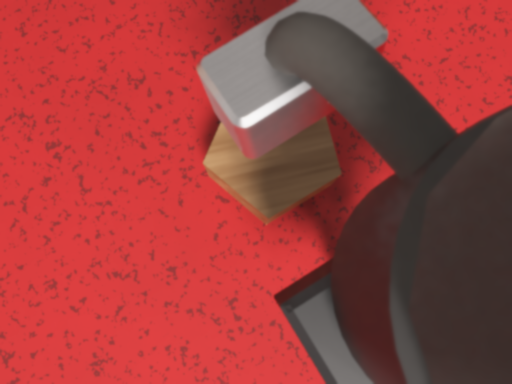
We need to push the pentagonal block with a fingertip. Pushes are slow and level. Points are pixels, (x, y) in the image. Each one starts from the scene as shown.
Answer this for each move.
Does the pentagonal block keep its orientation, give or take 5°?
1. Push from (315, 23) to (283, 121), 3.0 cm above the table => Yes.
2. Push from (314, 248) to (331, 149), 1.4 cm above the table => No.
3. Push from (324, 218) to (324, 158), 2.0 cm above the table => No.
